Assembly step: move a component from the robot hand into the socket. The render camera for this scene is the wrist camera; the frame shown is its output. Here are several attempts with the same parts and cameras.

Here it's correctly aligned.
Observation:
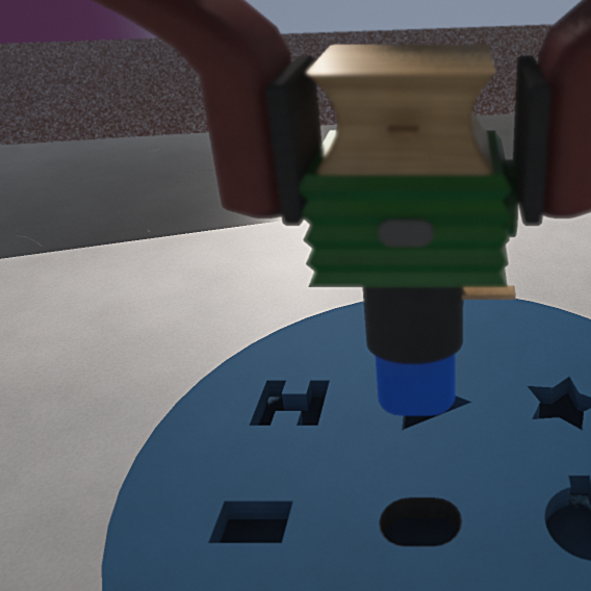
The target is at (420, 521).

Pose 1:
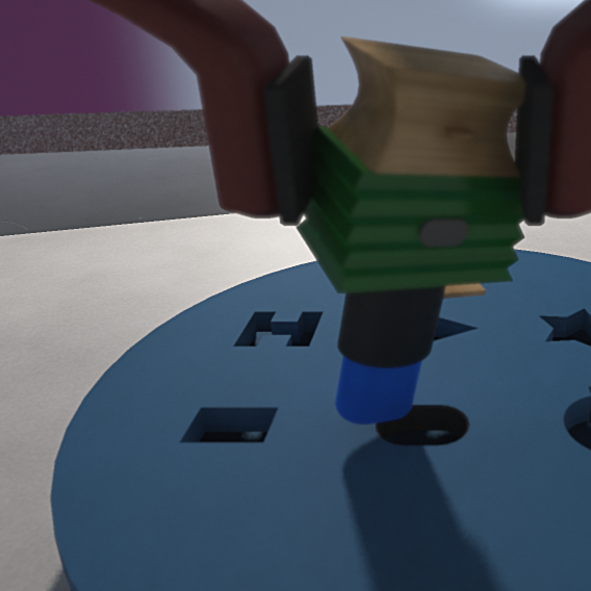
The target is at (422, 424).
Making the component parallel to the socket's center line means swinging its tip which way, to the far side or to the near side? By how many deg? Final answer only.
near side, 4°

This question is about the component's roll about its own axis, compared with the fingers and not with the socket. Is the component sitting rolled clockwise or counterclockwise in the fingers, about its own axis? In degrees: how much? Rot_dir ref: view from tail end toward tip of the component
counterclockwise, 28°

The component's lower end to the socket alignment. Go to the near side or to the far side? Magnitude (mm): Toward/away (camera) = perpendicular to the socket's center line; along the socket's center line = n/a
near side, 1.1 mm

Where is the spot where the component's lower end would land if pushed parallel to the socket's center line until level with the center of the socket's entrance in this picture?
(374, 422)

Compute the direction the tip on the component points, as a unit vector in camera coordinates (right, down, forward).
[-0.20, 0.91, 0.37]

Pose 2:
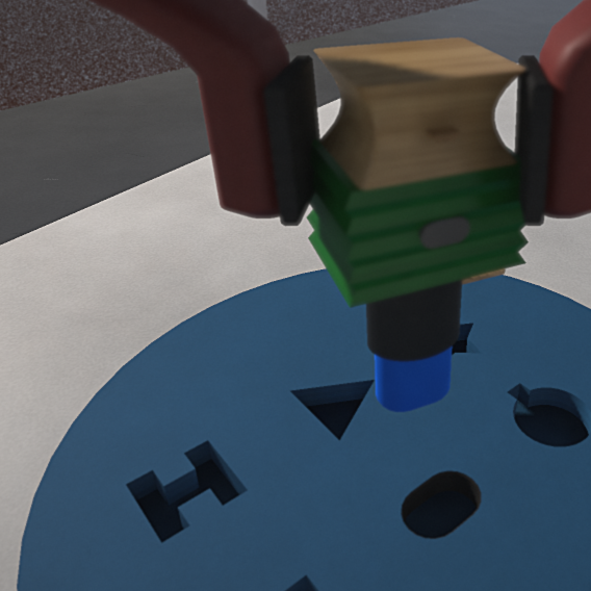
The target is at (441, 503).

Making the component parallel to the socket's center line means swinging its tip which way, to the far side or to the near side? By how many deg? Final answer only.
0°

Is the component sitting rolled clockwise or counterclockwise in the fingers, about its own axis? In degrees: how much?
counterclockwise, 27°

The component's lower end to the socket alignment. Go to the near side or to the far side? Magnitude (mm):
near side, 5.8 mm

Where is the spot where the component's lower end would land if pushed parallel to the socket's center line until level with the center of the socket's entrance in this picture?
(411, 473)

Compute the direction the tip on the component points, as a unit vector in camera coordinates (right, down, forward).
[-0.04, 0.87, 0.48]

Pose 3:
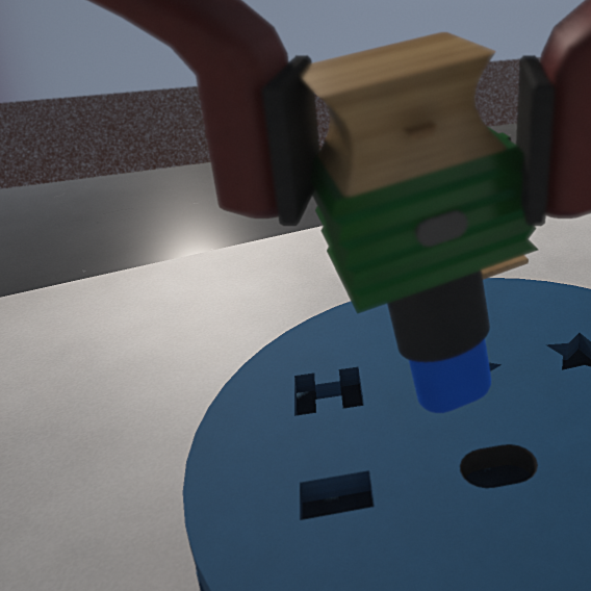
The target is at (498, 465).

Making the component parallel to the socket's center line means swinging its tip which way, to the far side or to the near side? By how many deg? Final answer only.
near side, 6°

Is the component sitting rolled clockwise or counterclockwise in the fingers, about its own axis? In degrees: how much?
counterclockwise, 22°

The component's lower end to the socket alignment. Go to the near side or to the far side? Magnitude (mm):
far side, 9.0 mm

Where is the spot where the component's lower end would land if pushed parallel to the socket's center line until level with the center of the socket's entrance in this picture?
(457, 501)

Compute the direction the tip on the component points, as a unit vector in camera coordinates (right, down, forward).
[0.15, 0.87, 0.47]
